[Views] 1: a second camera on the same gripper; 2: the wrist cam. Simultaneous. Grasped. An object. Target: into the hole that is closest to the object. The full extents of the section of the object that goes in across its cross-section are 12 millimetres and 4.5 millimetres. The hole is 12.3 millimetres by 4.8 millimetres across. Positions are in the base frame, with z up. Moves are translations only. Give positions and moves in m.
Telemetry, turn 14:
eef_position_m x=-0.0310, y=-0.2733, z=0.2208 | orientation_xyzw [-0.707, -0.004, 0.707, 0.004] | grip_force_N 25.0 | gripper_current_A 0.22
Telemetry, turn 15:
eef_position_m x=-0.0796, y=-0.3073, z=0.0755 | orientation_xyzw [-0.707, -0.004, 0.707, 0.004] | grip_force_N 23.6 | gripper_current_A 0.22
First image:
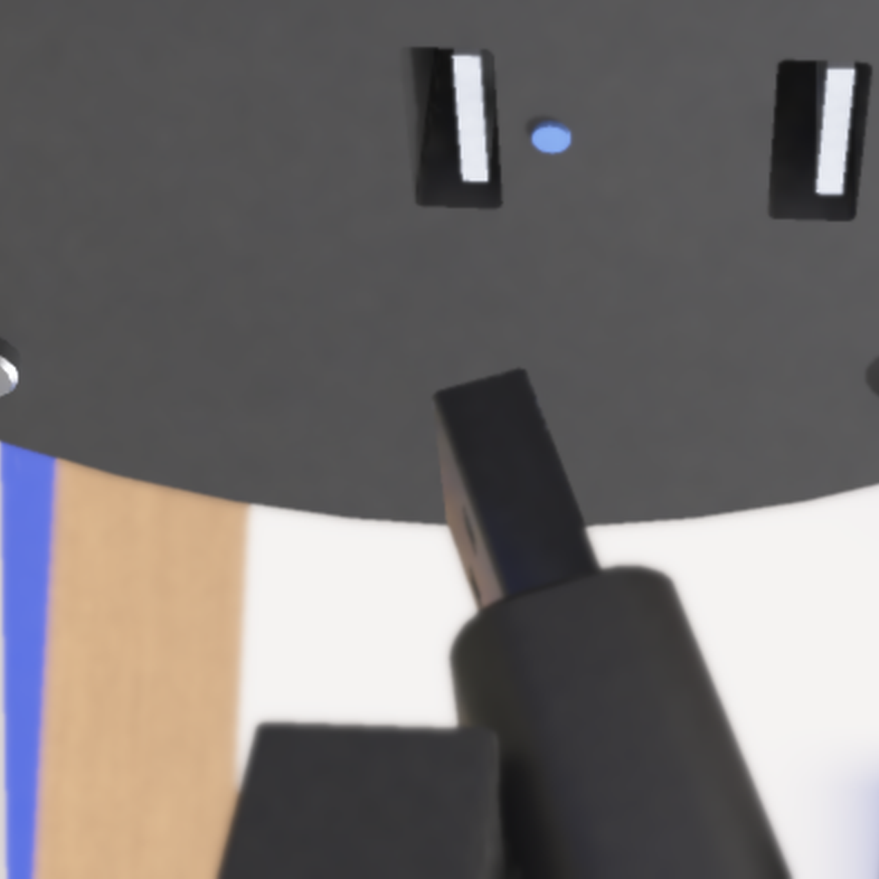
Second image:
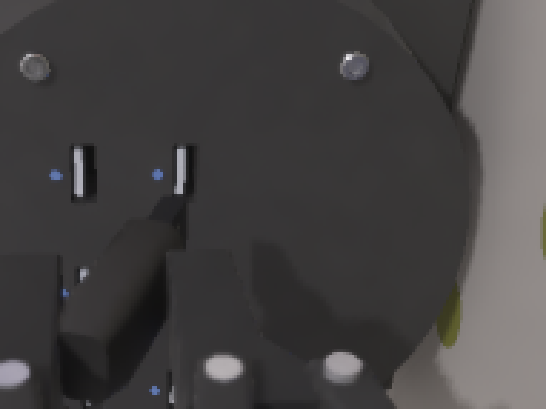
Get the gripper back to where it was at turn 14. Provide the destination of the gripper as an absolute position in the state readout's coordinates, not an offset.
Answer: x=-0.0310, y=-0.2733, z=0.2208

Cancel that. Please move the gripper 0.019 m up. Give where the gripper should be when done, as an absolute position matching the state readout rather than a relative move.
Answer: x=-0.0796, y=-0.3073, z=0.0945
